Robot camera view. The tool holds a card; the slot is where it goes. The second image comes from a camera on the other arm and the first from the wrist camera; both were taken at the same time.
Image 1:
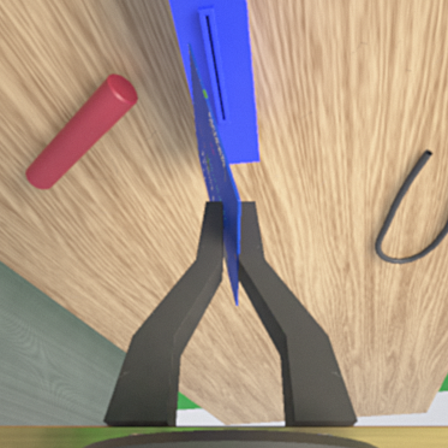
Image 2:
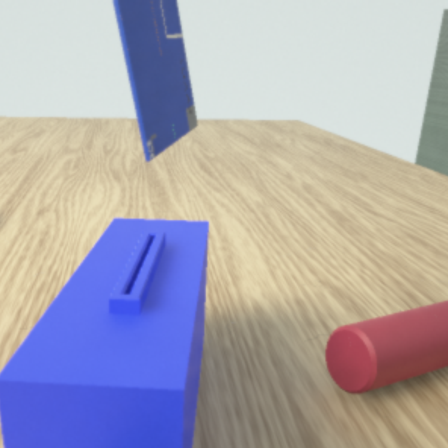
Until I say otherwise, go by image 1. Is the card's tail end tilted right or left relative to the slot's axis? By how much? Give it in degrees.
Right, 12°
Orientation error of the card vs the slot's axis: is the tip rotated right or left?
Left
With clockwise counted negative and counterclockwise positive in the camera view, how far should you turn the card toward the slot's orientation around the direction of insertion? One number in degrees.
+7°
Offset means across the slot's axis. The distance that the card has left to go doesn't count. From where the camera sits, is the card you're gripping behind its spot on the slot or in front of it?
In front
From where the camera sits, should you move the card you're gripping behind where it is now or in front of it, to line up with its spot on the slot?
Behind
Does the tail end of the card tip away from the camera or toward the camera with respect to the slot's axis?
Toward
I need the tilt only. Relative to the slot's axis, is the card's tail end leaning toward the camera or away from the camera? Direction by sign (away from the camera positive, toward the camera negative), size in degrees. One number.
-3
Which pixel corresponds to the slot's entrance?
(216, 74)
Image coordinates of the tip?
(194, 105)
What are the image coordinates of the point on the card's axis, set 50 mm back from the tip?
(215, 182)
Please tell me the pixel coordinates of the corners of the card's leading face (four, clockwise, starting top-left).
(188, 46), (190, 46), (199, 151), (197, 151)
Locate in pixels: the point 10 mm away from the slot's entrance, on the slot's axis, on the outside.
(215, 86)
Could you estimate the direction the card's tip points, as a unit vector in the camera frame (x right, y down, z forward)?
[-0.21, -0.76, 0.62]
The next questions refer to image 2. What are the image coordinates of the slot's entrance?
(141, 259)
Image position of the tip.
(176, 141)
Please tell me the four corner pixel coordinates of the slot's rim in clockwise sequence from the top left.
(150, 234), (155, 234), (129, 292), (123, 292)
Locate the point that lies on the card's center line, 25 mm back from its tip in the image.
(152, 15)
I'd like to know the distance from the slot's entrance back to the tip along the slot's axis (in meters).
0.0285 m
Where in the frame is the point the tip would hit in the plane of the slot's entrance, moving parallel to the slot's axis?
(173, 264)
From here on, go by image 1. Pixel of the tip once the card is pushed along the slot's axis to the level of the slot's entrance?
(197, 69)
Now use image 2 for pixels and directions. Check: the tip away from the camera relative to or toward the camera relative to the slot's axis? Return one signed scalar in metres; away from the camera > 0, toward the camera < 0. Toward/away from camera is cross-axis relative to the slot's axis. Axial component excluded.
-0.0044
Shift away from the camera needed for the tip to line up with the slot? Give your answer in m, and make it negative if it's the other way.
0.0044
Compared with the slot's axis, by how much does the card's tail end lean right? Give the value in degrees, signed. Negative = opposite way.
-12
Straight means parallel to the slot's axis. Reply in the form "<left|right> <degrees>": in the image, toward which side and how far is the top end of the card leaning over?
left 12
